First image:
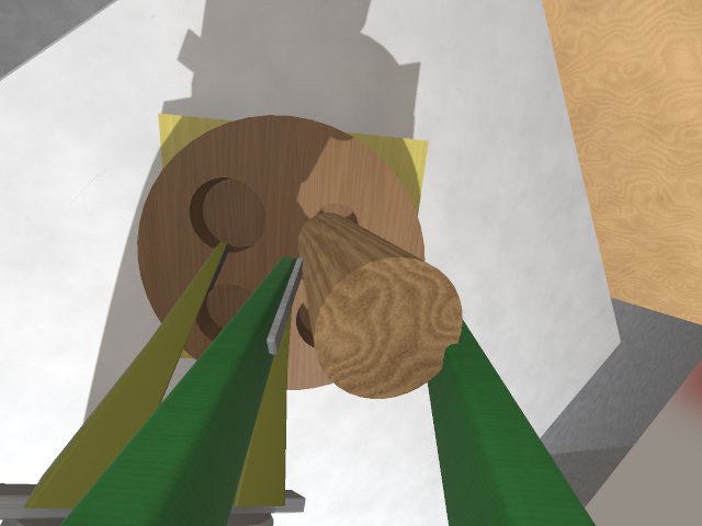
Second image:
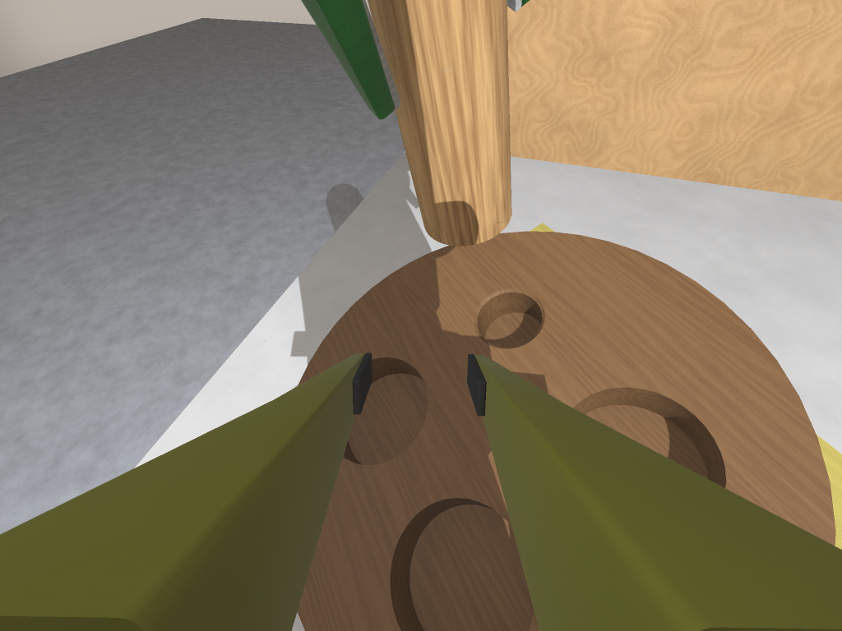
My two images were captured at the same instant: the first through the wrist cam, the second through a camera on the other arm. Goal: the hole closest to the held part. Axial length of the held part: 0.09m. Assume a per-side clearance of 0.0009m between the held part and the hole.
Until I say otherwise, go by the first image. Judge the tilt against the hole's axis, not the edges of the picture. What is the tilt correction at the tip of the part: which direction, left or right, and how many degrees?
Right, 9°

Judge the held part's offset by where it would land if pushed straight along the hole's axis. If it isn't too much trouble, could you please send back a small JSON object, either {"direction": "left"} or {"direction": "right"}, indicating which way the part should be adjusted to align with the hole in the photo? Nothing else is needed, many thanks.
{"direction": "right"}
